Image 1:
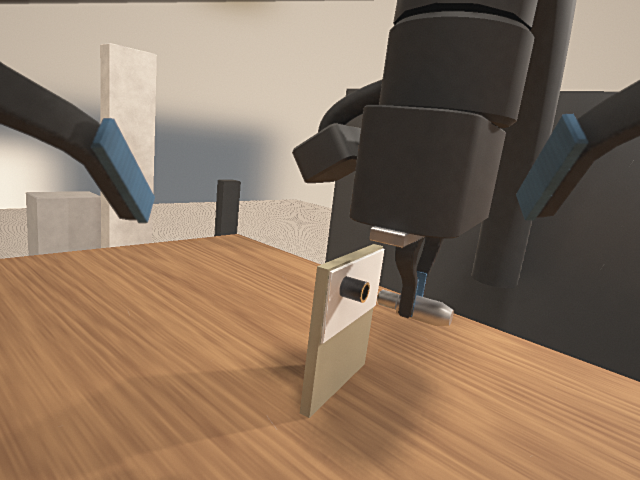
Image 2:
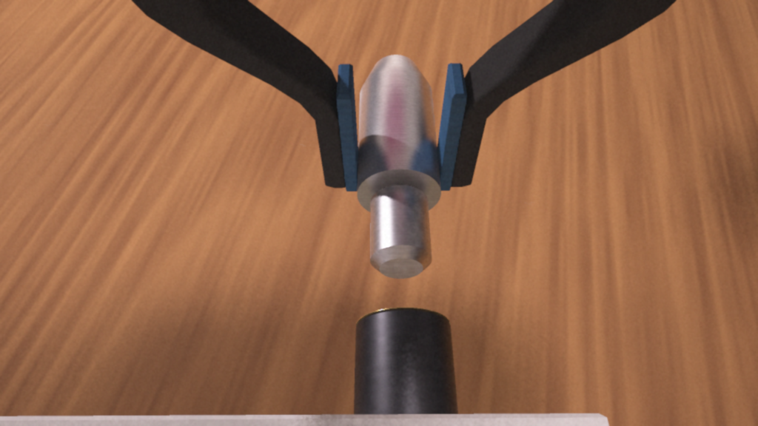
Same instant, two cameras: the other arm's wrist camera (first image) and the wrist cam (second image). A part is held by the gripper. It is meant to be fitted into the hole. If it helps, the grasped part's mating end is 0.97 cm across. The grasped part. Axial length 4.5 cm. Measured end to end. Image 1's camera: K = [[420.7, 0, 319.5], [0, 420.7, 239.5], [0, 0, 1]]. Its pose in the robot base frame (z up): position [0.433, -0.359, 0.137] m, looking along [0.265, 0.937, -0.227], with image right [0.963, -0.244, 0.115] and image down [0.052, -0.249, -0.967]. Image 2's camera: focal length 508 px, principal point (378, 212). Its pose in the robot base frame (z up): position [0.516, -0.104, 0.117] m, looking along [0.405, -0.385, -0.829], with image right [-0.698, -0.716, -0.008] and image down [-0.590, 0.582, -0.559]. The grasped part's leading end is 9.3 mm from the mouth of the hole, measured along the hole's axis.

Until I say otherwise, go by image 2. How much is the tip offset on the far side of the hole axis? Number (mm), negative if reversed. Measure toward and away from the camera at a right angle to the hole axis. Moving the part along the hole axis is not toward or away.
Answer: 0.0
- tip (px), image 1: (379, 296)
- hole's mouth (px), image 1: (365, 292)
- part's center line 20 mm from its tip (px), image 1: (409, 305)
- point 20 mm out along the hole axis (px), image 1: (395, 301)
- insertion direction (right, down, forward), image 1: [-0.86, -0.21, 0.46]
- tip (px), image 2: (401, 268)
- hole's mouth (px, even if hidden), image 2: (403, 326)
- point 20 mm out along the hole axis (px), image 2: (399, 211)
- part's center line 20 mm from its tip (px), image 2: (398, 167)
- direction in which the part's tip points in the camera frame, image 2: [0.00, 0.83, -0.56]
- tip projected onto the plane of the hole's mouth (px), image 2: (403, 326)
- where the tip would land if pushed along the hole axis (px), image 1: (365, 292)
